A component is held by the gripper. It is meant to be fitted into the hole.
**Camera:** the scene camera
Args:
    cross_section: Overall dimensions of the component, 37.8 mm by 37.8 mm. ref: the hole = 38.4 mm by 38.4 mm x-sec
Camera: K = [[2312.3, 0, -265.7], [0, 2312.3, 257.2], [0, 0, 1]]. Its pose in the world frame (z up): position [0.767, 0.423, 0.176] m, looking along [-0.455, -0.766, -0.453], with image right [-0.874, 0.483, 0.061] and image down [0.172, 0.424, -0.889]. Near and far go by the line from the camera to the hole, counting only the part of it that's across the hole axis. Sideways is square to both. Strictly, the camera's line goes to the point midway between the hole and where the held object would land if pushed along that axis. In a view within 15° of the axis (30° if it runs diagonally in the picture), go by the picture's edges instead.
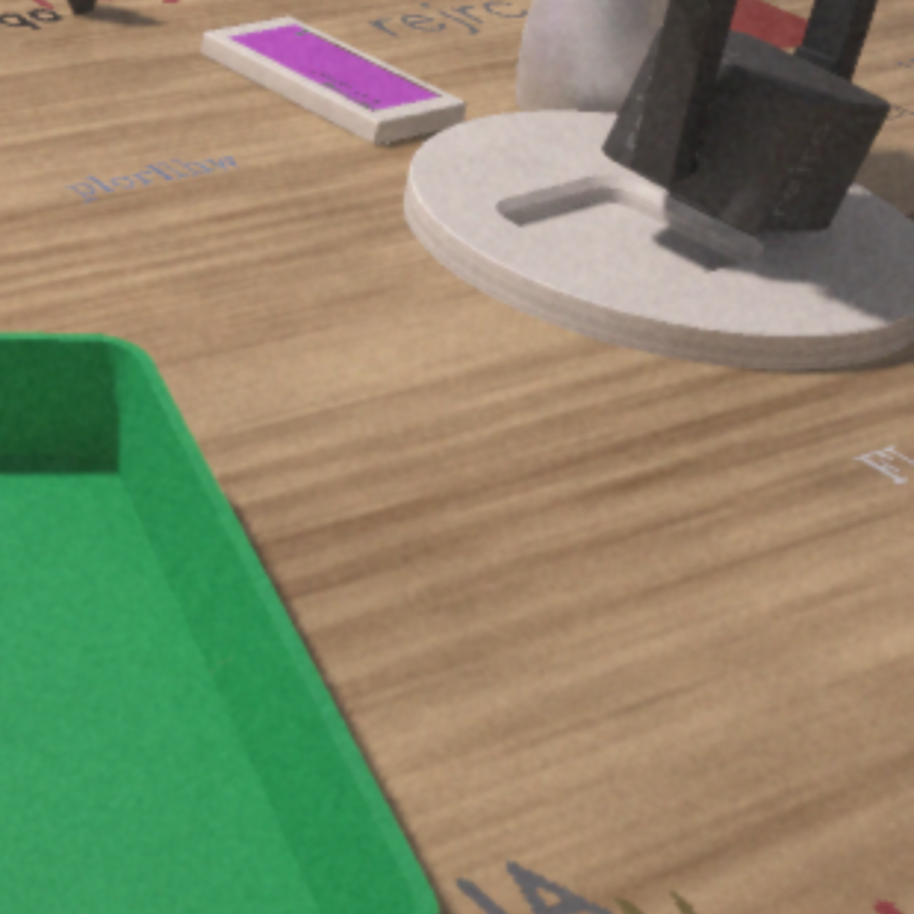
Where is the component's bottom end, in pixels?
(712, 190)
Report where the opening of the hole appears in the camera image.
(628, 227)
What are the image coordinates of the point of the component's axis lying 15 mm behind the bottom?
(745, 125)
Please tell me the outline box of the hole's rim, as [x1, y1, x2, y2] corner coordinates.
[493, 175, 767, 285]
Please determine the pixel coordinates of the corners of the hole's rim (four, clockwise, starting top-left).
(493, 207), (615, 175), (767, 248), (643, 285)
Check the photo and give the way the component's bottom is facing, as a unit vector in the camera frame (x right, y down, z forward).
[-0.29, 0.88, 0.38]
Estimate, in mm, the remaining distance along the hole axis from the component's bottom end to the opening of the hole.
8 mm
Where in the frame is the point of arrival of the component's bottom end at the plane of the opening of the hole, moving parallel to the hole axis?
(703, 223)
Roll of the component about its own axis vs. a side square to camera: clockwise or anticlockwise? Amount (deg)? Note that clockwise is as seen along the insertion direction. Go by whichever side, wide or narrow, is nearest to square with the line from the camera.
25° clockwise
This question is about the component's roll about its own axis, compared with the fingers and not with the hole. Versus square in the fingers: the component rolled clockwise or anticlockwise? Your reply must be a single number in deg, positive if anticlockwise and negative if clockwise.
-1
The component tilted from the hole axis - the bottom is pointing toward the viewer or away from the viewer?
toward
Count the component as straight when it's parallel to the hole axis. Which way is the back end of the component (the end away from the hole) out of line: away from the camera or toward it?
Away from the camera
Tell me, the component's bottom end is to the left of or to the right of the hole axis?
right
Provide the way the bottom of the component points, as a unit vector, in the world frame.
[0.23, -0.06, -0.97]
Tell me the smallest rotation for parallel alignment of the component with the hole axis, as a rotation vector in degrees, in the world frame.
[3, 13, 0]
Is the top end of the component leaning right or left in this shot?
Right.
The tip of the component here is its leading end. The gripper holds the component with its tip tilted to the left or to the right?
The tip is tilted to the left.
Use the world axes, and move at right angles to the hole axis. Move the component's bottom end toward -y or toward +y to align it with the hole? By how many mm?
5 mm -y
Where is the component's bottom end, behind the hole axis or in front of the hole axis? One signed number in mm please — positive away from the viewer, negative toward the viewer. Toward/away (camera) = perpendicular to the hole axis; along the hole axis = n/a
11
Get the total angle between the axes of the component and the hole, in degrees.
13
